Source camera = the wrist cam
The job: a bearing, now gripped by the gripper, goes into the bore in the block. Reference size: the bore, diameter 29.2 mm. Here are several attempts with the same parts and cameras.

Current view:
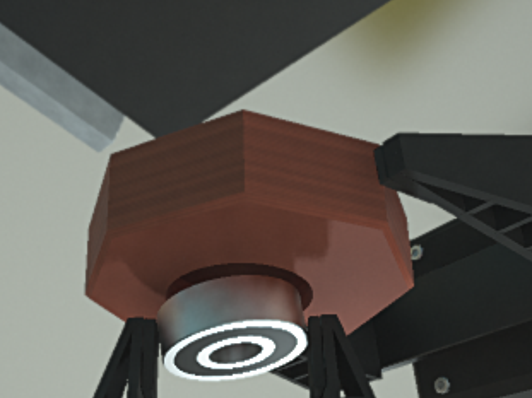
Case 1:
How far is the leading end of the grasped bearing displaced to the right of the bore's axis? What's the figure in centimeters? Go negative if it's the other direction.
-0.21
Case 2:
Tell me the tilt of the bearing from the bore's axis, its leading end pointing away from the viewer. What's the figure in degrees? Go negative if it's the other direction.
+1
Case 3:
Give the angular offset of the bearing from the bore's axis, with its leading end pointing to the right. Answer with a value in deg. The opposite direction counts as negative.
-9
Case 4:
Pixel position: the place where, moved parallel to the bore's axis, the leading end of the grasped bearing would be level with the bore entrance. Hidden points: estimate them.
[228, 301]
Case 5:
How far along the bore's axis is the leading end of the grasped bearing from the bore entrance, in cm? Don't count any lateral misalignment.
0.23 cm

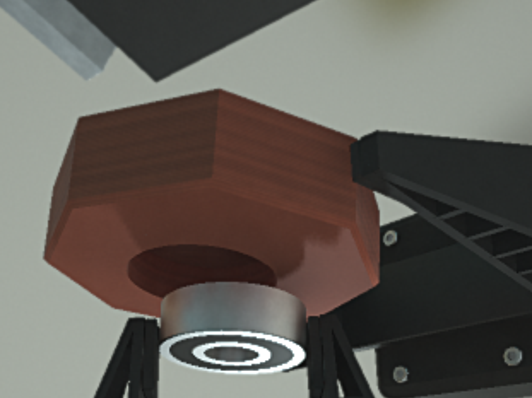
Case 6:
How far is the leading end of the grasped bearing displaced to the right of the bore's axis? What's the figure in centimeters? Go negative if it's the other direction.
+0.66
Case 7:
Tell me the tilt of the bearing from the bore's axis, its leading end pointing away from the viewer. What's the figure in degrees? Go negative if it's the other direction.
0
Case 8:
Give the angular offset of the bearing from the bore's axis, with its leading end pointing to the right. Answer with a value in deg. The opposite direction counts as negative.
-1
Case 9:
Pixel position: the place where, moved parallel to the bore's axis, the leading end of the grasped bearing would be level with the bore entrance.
[235, 288]
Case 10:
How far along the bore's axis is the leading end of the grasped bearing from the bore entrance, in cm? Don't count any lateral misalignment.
0.48 cm

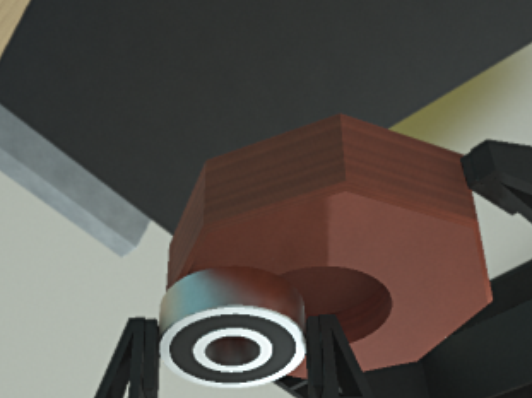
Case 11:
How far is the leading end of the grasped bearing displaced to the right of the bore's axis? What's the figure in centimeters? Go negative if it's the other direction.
-1.70
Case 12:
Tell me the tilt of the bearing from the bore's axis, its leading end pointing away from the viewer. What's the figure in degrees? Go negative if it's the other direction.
+2
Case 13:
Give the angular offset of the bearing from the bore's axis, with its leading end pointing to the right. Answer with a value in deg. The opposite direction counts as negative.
-2
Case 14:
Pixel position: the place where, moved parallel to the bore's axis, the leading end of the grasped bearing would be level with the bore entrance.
[231, 309]
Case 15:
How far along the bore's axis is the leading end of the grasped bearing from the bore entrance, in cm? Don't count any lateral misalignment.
0.09 cm

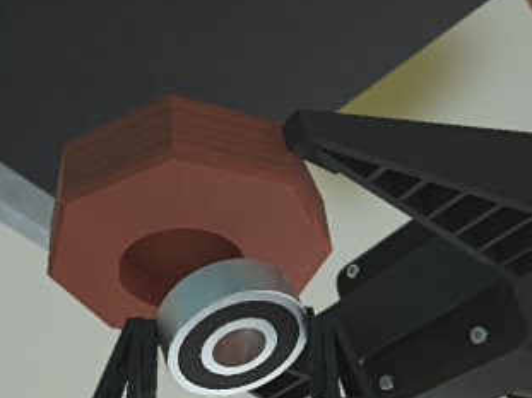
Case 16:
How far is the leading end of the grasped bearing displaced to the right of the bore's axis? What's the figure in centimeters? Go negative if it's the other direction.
+0.85
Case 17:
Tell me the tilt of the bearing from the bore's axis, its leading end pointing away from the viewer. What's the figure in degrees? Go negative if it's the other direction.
+10
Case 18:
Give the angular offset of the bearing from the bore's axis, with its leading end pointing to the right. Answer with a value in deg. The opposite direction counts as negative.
-13
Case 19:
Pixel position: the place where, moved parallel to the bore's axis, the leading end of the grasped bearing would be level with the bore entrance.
[219, 239]
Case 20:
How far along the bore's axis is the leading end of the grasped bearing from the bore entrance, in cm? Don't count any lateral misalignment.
1.97 cm

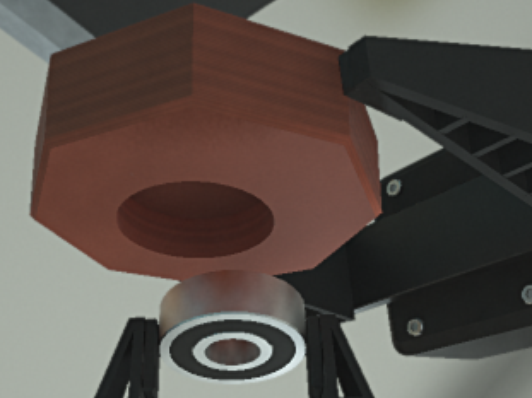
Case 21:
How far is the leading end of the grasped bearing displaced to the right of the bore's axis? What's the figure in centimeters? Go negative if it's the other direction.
+0.71
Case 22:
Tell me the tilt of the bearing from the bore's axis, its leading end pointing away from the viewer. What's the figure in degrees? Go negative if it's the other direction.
+12
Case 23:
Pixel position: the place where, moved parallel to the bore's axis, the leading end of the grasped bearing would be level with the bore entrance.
[232, 252]
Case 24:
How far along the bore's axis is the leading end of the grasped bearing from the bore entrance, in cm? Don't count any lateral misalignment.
1.29 cm
